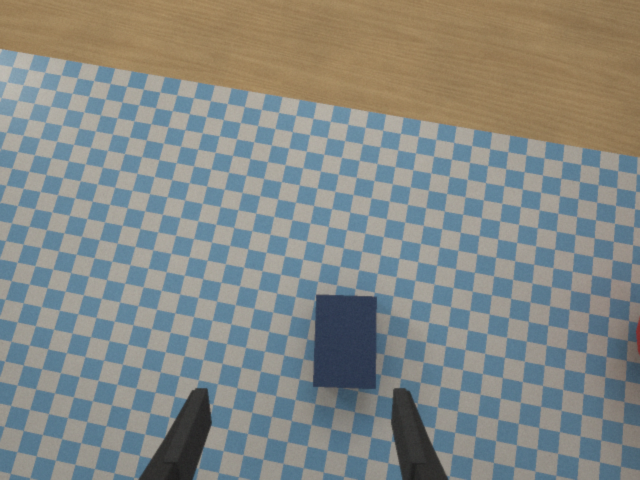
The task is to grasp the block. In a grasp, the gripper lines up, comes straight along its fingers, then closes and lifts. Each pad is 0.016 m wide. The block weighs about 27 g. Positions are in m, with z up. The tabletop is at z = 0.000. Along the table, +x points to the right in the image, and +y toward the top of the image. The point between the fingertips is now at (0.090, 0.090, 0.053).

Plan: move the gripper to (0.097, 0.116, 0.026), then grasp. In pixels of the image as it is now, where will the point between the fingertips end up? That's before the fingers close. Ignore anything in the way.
(319, 335)

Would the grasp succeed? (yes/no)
no

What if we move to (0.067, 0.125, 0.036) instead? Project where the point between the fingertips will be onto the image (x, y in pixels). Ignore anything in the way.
(254, 316)

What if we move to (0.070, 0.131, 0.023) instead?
(265, 304)
